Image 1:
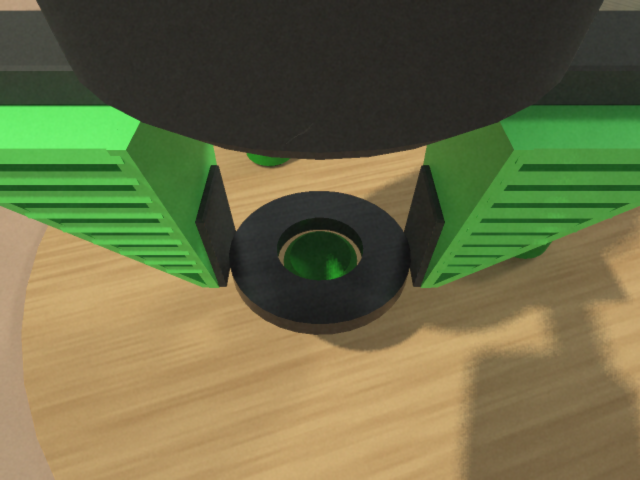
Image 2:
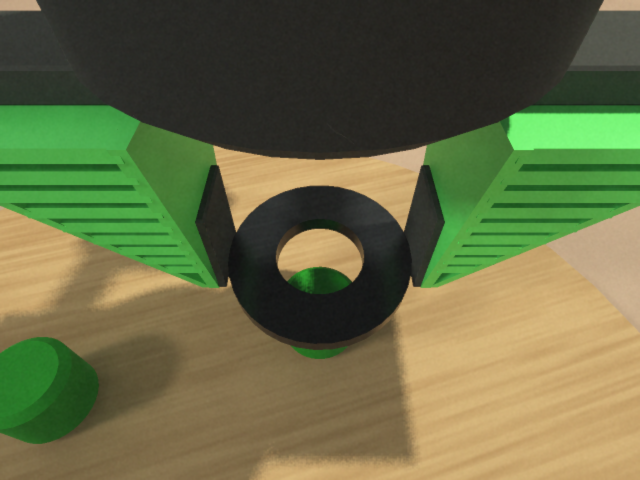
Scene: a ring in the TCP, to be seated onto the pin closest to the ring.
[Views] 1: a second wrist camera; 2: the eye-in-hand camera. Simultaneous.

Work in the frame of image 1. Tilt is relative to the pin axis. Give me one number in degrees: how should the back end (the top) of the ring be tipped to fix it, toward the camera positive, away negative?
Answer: +6°
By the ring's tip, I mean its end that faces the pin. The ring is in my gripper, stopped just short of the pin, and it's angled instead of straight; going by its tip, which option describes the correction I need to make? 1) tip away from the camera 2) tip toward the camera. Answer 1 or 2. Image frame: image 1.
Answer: 1
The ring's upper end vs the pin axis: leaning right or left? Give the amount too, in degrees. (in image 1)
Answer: 0°
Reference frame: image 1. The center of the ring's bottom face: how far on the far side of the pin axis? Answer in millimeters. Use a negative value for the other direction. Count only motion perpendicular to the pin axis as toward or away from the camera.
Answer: -6.1
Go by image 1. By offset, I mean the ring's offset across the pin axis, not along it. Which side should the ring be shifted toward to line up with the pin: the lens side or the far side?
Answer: the far side
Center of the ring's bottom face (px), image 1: [319, 258]
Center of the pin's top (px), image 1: [320, 254]
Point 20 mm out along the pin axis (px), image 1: [320, 207]
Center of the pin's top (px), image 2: [319, 295]
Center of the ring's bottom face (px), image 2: [320, 263]
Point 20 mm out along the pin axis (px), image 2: [319, 250]
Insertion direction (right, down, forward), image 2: [0.00, 0.63, 0.78]
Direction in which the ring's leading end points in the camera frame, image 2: [0.00, 0.55, 0.83]
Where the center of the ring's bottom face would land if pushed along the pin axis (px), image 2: [320, 276]
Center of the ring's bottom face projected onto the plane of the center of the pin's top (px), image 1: [319, 272]
